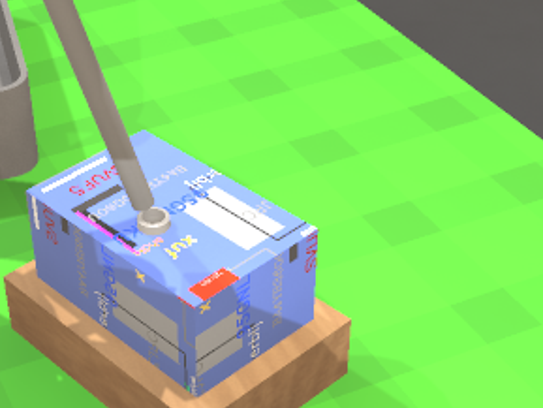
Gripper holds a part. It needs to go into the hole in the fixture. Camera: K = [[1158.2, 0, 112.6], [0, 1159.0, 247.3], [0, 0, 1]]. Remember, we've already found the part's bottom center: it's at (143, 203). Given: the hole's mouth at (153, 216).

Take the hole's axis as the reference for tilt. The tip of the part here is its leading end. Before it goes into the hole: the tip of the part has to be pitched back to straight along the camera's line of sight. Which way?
Toward the lens
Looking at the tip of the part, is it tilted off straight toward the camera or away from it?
Away
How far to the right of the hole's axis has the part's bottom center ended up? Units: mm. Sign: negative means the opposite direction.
-2.4
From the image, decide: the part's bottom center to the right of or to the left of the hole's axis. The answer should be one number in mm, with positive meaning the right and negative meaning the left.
-2.4
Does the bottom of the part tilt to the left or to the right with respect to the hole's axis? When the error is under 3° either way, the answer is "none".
Right
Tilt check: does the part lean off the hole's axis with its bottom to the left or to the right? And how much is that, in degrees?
Right, 14°
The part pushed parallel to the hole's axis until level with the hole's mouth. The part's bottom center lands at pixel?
(143, 213)
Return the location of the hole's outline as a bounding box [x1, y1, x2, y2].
[141, 208, 165, 223]
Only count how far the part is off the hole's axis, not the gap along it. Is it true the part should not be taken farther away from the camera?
Yes
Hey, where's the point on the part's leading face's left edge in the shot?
(132, 205)
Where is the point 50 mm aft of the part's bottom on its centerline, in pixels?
(82, 58)
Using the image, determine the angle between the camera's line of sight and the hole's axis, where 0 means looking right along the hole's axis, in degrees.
53°
